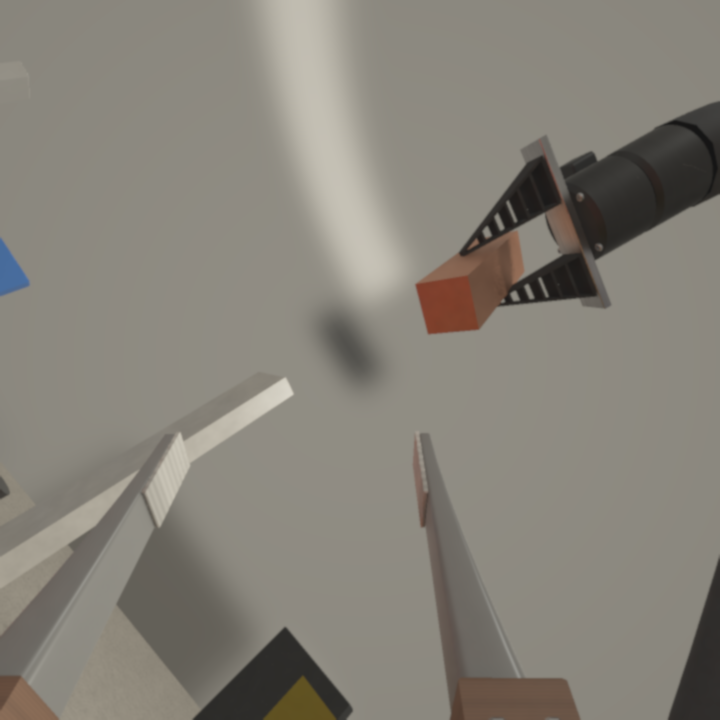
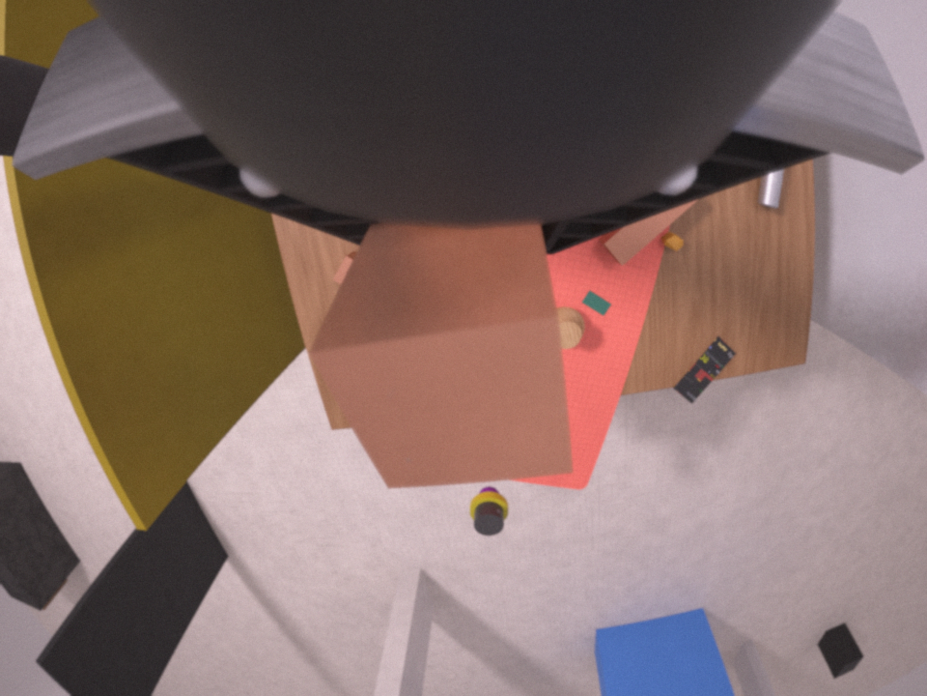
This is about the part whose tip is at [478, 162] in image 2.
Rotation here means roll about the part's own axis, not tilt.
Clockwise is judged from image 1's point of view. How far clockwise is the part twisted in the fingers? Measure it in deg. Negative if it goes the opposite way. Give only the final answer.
12

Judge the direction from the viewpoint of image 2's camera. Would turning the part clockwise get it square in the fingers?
yes
